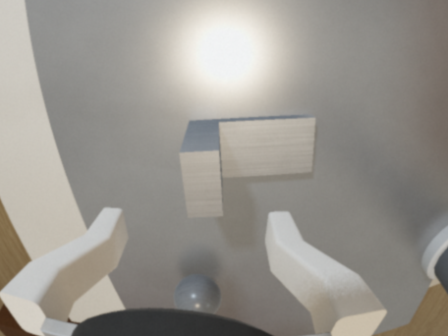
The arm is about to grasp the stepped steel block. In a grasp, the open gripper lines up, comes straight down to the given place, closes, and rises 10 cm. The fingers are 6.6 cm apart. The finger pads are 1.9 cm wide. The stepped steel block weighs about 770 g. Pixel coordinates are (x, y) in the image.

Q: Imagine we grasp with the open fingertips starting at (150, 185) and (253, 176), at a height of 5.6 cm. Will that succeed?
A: Yes
